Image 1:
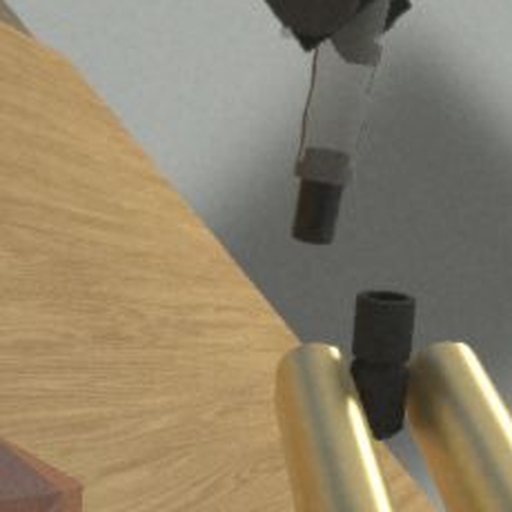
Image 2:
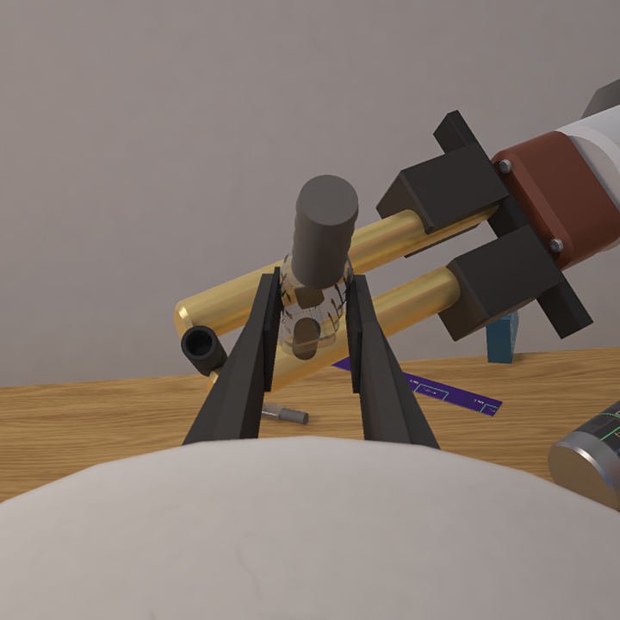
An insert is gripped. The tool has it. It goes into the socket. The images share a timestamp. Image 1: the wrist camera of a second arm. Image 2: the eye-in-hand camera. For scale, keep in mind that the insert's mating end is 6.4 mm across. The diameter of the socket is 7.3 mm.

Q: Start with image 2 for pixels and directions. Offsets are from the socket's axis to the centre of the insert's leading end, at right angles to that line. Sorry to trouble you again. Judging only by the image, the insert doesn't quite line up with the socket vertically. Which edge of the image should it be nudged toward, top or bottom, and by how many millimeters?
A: Top, 4.8 mm

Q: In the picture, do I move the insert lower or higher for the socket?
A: Move it higher in the picture.

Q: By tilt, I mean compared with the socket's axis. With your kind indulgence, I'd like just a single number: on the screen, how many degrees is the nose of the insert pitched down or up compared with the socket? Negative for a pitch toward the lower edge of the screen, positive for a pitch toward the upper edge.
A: -7°

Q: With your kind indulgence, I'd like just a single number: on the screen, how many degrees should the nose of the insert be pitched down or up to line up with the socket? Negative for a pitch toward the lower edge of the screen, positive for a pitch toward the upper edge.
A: +7°

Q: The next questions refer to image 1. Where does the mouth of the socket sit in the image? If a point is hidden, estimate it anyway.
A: (386, 296)

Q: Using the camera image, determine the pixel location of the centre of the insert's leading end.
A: (311, 238)

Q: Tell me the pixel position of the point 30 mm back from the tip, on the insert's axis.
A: (351, 29)

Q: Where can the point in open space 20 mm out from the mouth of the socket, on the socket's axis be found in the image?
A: (397, 182)

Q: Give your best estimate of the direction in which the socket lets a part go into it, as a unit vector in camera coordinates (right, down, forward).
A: [-0.04, 0.98, 0.19]

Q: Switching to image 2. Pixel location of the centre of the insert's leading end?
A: (304, 348)

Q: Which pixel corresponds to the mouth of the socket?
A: (199, 342)

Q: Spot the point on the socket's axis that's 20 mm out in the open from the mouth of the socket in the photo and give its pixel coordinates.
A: (186, 323)

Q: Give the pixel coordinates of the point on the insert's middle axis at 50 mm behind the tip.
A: (319, 254)

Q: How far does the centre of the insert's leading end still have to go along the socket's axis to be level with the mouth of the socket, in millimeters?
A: 13.5 mm

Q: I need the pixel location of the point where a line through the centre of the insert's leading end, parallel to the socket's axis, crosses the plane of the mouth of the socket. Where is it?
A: (304, 359)

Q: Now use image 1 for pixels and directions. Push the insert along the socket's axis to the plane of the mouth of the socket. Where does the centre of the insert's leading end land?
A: (305, 327)
